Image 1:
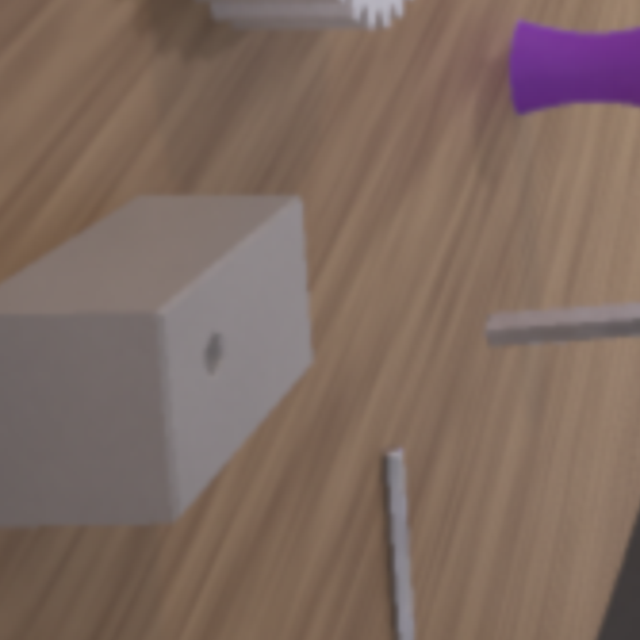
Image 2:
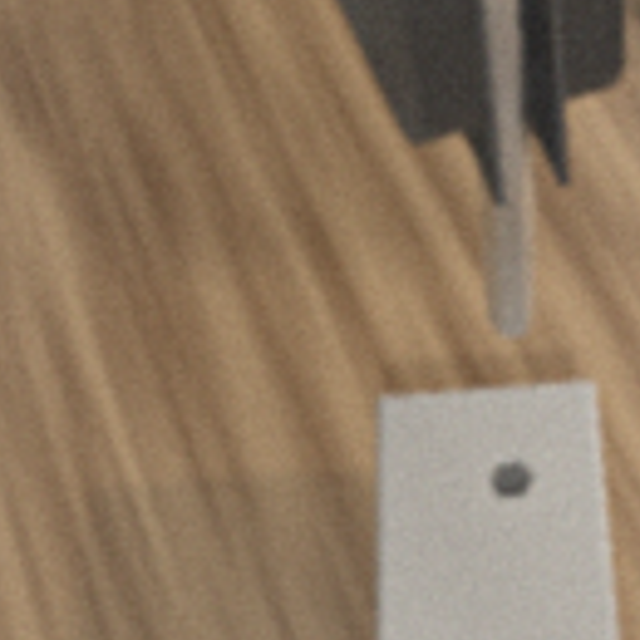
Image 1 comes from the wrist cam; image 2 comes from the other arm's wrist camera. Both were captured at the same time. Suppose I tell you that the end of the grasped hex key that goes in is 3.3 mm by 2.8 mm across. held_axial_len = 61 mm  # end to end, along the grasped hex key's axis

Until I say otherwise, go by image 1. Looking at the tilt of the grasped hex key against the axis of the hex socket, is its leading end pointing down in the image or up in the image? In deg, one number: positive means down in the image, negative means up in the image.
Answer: 3.6
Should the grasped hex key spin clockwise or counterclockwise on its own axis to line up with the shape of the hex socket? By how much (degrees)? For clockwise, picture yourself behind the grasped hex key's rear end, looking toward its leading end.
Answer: Hard to tell from this view: probably between 17.0 deg clockwise and 15.0 deg counterclockwise. I'd look again from closer, or from another side.
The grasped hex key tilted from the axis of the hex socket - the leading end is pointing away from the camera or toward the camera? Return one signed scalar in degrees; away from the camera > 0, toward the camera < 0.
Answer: -2.9
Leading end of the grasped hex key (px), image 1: [488, 331]
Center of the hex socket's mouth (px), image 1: [214, 355]
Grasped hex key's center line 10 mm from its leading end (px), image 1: [603, 322]
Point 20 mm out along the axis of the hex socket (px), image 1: [447, 352]
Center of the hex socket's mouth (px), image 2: [509, 477]
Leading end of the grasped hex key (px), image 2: [511, 320]
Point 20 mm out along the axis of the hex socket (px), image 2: [491, 338]
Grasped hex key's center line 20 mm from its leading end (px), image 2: [503, 140]
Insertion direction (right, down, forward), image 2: [0.00, 0.56, 0.83]
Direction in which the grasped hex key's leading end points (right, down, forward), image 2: [-0.05, 0.50, 0.86]
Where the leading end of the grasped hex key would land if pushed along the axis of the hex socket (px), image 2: [529, 486]
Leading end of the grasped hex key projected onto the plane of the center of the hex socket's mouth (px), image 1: [218, 334]
